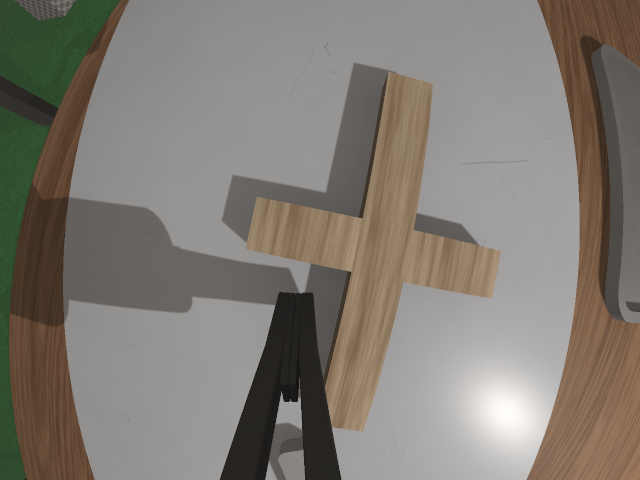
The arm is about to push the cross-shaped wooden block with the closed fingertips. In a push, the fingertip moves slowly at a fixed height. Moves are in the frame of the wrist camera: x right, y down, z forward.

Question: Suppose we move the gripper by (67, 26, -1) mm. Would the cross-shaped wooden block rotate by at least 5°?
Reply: Yes

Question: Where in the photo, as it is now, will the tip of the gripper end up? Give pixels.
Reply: (444, 355)

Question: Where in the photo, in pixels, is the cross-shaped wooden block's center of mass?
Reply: (379, 250)
